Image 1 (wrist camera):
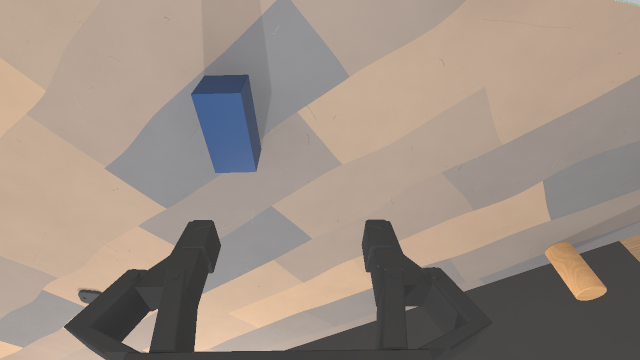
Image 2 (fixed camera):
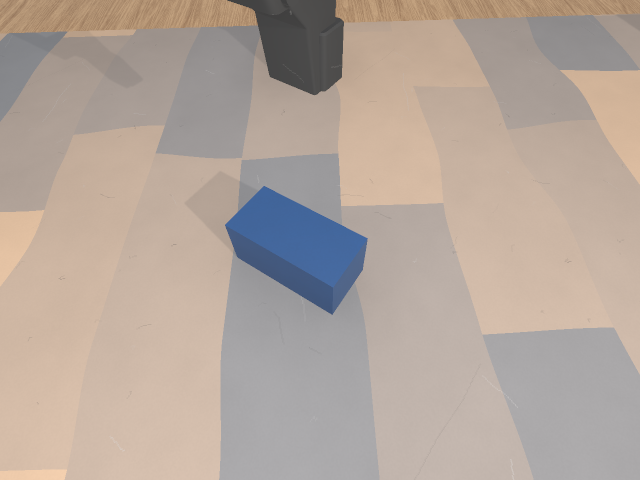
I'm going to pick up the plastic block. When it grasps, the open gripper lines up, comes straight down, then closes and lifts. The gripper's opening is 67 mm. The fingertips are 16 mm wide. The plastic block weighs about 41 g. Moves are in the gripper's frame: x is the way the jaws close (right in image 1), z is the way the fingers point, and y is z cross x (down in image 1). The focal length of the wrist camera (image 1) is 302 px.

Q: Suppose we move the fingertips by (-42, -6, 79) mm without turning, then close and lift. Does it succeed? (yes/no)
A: yes

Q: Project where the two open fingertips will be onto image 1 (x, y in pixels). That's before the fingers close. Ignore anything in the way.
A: (180, 131) and (284, 131)

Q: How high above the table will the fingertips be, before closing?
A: 22 mm

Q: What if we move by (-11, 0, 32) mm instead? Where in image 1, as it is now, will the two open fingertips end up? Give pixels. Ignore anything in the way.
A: (210, 187) and (335, 187)

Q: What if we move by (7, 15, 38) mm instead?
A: (251, 198) and (364, 198)
